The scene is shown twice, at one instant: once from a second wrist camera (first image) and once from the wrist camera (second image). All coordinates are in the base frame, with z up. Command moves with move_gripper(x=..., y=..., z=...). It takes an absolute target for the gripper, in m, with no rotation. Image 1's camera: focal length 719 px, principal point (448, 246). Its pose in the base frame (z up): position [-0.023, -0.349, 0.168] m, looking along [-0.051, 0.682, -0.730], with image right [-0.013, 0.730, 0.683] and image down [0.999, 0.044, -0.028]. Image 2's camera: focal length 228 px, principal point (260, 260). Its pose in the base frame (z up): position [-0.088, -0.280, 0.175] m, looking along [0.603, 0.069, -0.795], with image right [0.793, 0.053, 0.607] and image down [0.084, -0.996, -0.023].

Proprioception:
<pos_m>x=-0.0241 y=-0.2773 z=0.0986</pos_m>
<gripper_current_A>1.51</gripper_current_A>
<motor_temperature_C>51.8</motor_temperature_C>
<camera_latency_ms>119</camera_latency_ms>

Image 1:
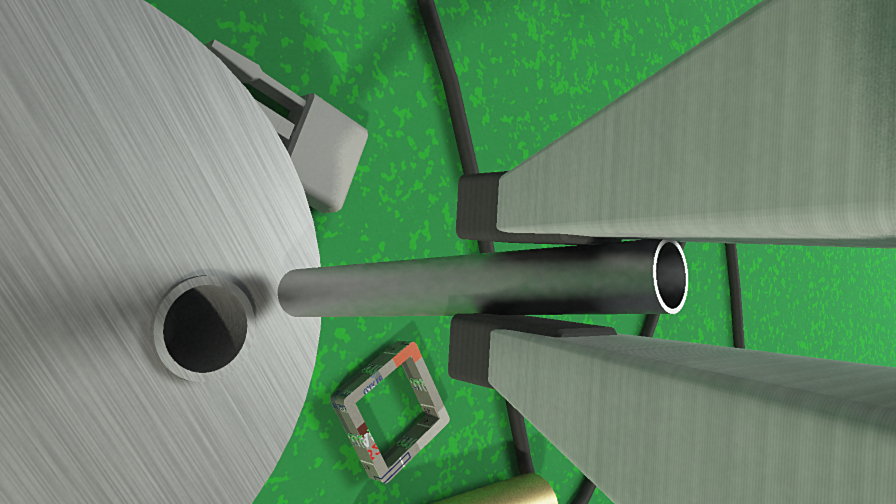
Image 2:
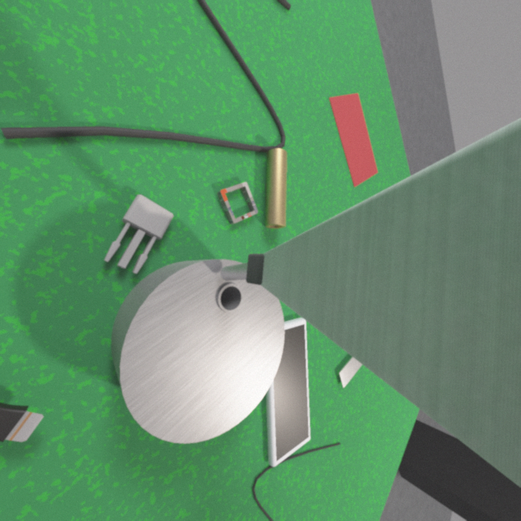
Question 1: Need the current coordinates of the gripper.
x=-0.0241 y=-0.2773 z=0.0986
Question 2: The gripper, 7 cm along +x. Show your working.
Now at x=-0.0241 y=-0.2773 z=0.0986
Move by x=0.0700 y=0.0000 z=0.0000
x: -0.0241 + 0.0700 = 0.0459
y: -0.2773 + 0.0000 = -0.2773
z: 0.0986 + 0.0000 = 0.0986
Answer: move_gripper(x=0.0459, y=-0.2773, z=0.0986)
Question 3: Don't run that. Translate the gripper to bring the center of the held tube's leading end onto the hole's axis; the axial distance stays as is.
move_gripper(x=-0.0180, y=-0.2925, z=0.0986)
